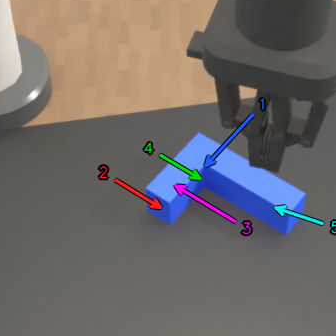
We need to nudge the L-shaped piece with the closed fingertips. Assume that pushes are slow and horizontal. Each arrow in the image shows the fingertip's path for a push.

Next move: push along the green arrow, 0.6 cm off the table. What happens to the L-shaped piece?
It slides along with almost no turn.
